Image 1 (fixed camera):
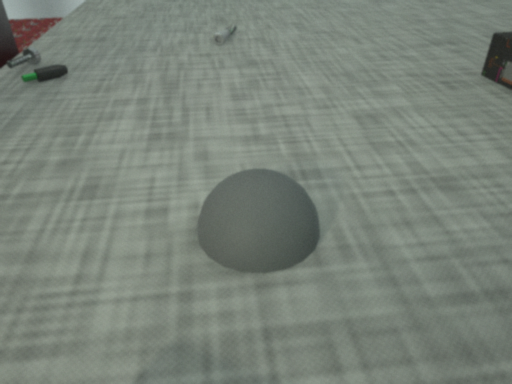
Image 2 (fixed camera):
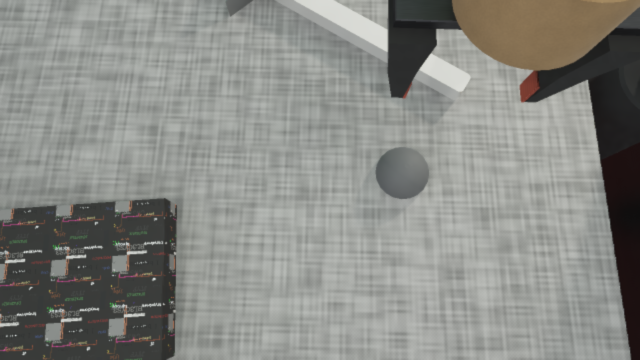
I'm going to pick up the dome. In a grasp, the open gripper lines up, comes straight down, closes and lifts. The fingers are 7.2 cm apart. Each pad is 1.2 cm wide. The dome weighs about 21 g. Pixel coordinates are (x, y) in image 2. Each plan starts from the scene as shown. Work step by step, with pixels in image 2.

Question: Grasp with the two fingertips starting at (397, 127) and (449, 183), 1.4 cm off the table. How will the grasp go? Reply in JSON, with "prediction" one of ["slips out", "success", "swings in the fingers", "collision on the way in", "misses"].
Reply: Way in: clear.
The fingers overlap it by 0.5 cm from their tips.
They meet a corner or a slope.
That's too steep for friction to hold.
Answer: {"prediction": "slips out"}

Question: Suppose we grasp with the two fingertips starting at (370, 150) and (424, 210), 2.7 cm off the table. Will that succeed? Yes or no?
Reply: Way in: clear.
Between the pads: nothing. They close 0.4 cm short of it.
Answer: No
